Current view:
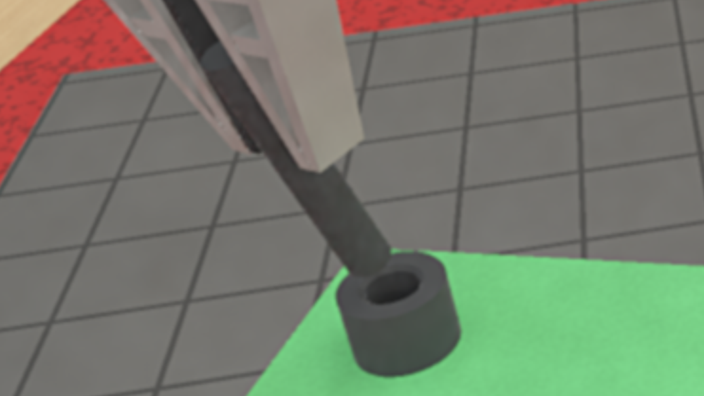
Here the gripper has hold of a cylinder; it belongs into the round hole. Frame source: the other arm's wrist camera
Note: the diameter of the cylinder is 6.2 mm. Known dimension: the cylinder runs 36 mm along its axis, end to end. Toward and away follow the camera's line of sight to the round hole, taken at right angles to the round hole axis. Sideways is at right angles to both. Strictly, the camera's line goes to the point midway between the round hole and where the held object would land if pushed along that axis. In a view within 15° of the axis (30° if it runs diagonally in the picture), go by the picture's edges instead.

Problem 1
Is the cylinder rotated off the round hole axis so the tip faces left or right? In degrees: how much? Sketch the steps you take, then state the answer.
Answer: Tip at (369, 259)
30 mm back along its center line: (251, 89)
If it were straight, that would be at (310, 58)
The difference has a component of 64.5 px left
At about 8.97 px/mm, that's 64.5 / 8.97 = 7.2 mm
Its top leans asin(7.2 / 30) = 14° that way, so its tip points right
Answer: Right, 14 deg

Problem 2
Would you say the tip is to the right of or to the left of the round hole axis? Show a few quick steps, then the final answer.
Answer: Tip at (369, 259), round hole at (391, 284)
Gap along the axis ≈ 5.0 mm
Pushed straight in, it lands at (378, 290)
Its miss has a component of 13.5 px left
Scale that way ≈ 7.95 px/mm
Offset = 13.5 / 7.95 = 1.7 mm
Answer: Left

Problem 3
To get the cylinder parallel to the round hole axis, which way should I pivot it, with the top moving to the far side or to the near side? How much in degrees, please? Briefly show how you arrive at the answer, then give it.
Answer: If it were straight, the cylinder would be seen about 57° from end-on
It's seen about 53° from end-on
Its top leans 57 - 53 = 4° to the near side, so its tip points to the far side
Answer: Far side, 4 deg
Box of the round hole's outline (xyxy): [362, 267, 419, 301]
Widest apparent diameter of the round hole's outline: 58 px
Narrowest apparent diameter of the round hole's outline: 31 px
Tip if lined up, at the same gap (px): (382, 253)
